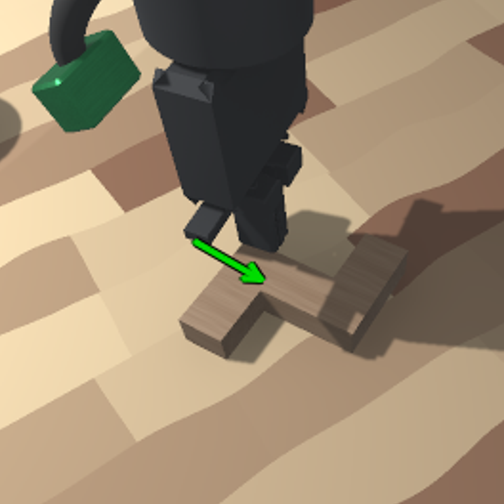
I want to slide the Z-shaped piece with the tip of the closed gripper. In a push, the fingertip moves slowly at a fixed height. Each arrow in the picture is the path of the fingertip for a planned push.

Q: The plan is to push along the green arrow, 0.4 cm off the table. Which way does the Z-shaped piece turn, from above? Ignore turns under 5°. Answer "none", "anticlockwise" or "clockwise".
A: none
